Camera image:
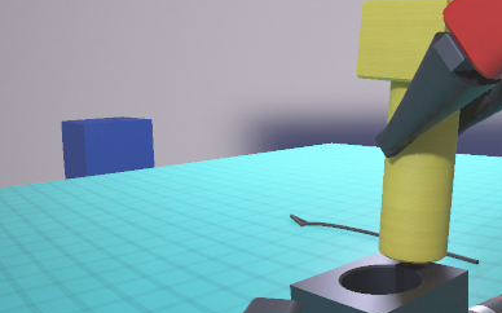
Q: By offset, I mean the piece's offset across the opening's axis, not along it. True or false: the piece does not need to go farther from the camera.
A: True
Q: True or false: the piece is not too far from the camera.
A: False
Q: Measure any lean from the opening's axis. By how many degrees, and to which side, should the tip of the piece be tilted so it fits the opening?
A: 5° to the right
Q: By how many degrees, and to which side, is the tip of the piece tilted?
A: 5° to the left
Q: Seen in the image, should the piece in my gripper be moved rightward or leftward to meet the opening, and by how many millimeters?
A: Leftward, 12.4 mm
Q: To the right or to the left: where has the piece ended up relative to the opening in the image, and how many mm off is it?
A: To the right, 12.4 mm
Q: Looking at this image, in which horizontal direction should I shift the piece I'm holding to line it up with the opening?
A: To the left.
